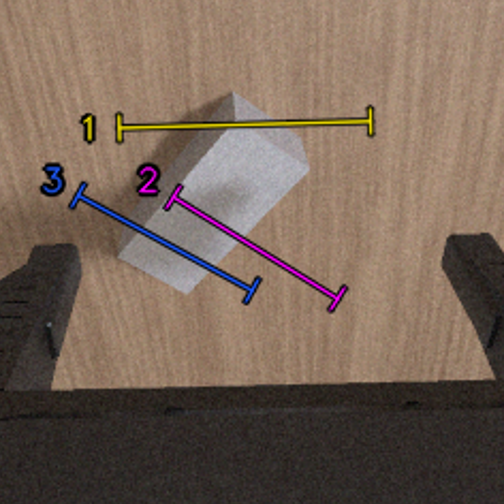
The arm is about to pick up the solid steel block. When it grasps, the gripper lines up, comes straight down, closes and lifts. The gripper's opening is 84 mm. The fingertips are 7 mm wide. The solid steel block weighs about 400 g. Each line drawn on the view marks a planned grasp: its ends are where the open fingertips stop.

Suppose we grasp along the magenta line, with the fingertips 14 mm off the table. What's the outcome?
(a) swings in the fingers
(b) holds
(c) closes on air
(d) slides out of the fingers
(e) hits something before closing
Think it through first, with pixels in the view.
Open fingertips: (173, 197) and (337, 298)
Way in: a finger hits the solid steel block at (163, 216).
Answer: e
